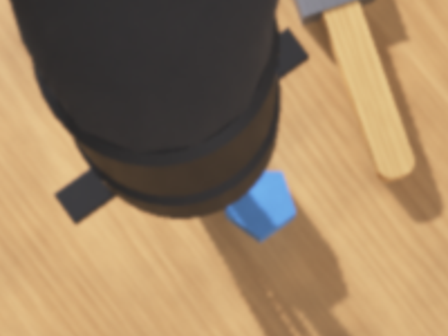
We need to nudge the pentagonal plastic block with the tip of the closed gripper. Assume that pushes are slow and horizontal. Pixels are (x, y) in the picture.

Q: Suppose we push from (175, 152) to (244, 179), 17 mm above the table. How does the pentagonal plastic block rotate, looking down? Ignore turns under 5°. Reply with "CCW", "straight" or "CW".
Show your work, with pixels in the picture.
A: In the picture, it goes mostly right.
The center of mass is at (260, 204).
The push's line passes above the center of mass.
Pushing right, above the center of mass, turns it clockwise.
Answer: CW
